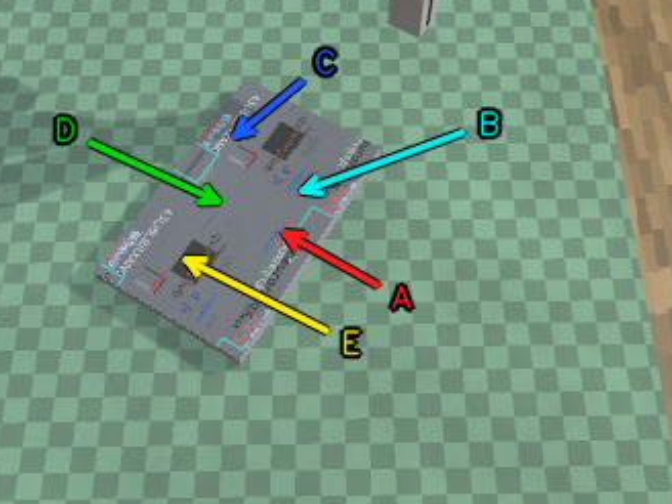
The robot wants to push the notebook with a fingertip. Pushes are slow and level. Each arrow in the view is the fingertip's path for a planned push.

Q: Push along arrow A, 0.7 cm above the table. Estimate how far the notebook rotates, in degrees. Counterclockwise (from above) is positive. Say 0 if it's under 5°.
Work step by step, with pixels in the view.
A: The push goes from (376, 284) to (285, 233).
In the view, it goes mostly left.
The center of mass is at (243, 211).
The push's line passes through the center of mass.
Pushing left, through the center of mass, slides it with almost no turn.
Answer: 0
